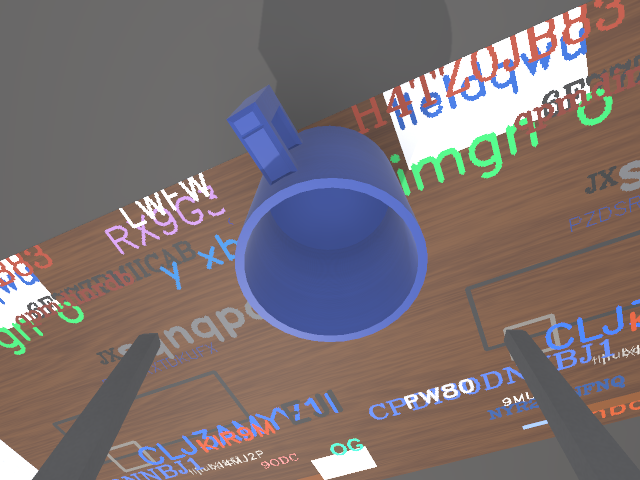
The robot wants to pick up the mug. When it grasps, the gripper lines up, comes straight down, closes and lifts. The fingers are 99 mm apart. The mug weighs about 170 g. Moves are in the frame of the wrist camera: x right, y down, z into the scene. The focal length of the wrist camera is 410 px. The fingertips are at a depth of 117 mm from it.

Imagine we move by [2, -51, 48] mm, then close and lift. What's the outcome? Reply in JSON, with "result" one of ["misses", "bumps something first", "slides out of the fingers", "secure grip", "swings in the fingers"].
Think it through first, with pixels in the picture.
Open fingertips: [211, 184] and [455, 180]
Their height above the table: 50 mm
Way in: clear.
The fingers overlap it by 26 mm from their tips.
Width at the pads: 55 mm
Once gripped, the pads press on it head-on.
Weight: about 170 g
Center of mass: [322, 208], 20 mm horizontally from the middle of where it's gripped
The pads can hold that.
Answer: {"result": "secure grip"}

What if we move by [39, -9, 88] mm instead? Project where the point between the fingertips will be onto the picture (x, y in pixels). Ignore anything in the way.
[404, 276]
